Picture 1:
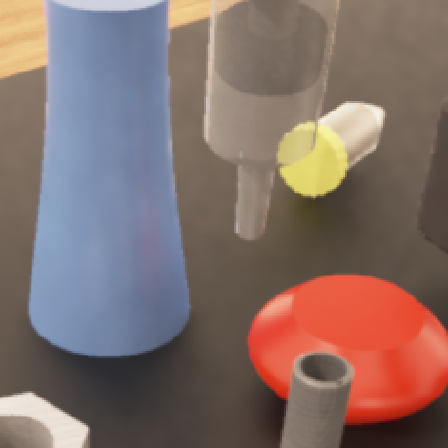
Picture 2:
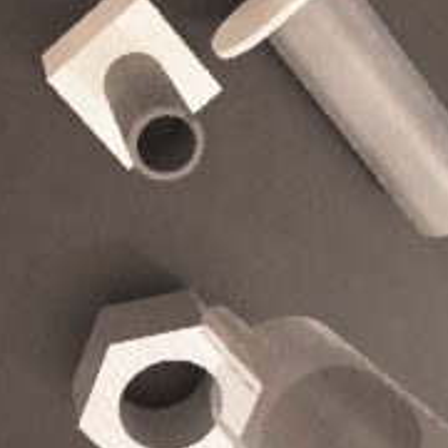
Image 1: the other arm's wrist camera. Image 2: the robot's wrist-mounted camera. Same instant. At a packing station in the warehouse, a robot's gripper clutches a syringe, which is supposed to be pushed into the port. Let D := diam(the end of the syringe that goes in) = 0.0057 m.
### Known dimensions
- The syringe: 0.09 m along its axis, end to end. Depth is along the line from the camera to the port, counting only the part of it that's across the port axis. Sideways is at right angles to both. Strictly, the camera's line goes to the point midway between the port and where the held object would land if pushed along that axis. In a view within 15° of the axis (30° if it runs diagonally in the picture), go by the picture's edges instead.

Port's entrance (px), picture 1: [323, 367]
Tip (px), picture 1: [250, 231]
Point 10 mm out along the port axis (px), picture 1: [331, 323]
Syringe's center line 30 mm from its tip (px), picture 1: [267, 72]
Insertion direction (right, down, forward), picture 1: [-0.02, 0.76, 0.65]
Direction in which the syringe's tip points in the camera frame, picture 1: [0.00, 0.61, 0.79]
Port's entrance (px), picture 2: [166, 144]
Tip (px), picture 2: [216, 322]
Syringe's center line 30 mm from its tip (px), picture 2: [322, 427]
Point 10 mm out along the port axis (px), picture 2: [178, 166]
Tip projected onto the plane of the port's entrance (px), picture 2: [182, 245]
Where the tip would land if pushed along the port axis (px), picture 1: [237, 355]

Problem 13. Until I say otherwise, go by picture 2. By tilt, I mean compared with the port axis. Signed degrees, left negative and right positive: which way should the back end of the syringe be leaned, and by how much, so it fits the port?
-11.1°

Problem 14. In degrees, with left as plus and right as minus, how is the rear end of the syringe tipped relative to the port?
-11.1°

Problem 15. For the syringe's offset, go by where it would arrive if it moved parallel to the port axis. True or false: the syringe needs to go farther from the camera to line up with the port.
False

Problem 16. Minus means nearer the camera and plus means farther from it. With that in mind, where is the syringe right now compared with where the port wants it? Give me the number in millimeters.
+15.4 mm

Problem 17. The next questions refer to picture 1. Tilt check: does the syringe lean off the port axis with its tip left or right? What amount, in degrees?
Left, 0.9°
